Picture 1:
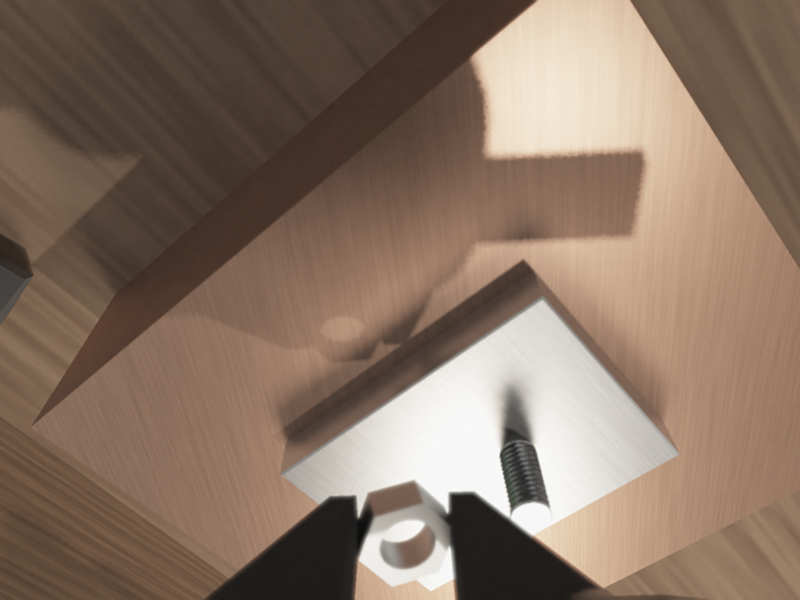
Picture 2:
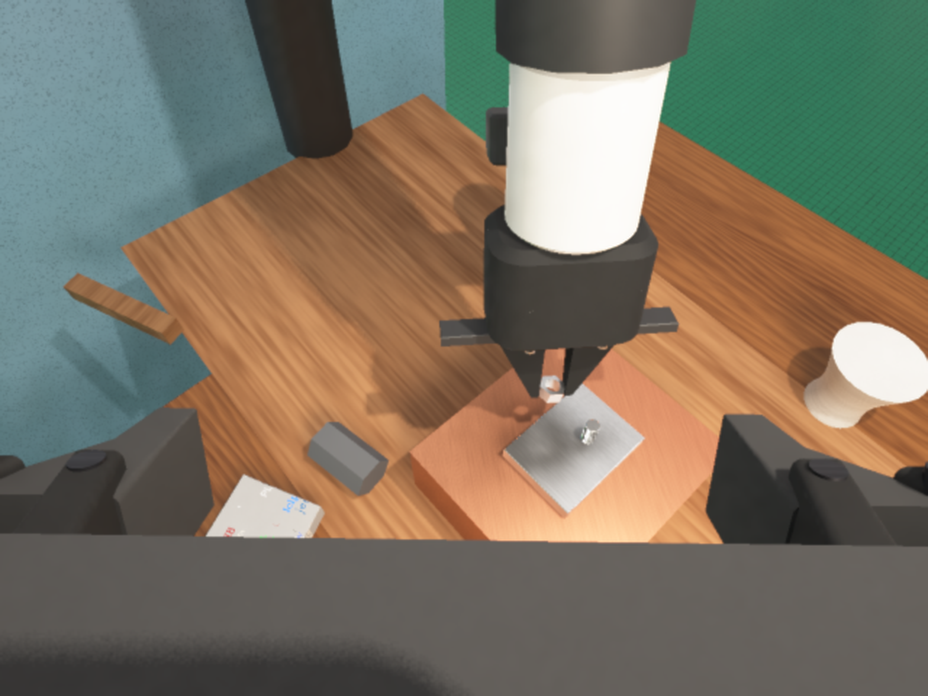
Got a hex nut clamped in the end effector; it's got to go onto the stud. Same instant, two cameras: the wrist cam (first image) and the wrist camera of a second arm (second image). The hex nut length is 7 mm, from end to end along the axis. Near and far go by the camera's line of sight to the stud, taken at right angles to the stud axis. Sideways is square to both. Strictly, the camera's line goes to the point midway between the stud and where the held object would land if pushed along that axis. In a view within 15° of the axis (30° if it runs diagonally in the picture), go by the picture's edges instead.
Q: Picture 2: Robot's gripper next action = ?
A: Swing the hex nut's back end 5° left and 15° toward the camera, pivoting on its leading end. Shift the hex nut 28 mm right and 3 mm toward the camera. Then push it straight on.
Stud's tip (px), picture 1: [531, 517]
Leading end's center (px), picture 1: [399, 518]
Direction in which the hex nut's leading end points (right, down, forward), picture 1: [-0.19, -0.33, 0.92]
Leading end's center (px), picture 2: [549, 393]
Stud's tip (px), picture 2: [593, 425]
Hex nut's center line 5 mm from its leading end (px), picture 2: [552, 387]
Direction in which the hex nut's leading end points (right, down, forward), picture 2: [-0.18, 0.69, 0.70]
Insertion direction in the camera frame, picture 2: [-0.01, 0.53, 0.85]
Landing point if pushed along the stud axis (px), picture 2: [546, 403]
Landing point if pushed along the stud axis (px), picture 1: [398, 462]
